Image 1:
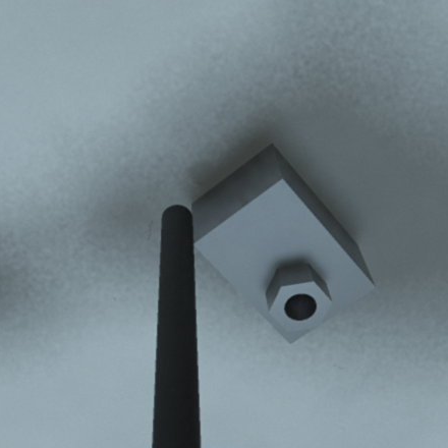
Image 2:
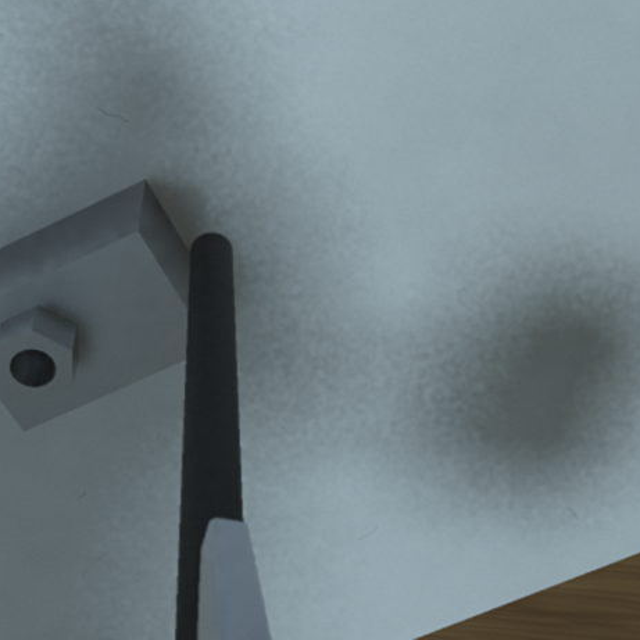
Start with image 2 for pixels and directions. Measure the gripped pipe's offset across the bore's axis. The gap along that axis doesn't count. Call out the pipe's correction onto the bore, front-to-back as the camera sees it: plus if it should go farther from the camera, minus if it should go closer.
+30.6 mm

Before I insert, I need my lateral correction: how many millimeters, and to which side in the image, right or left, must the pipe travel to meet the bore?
28.6 mm, left
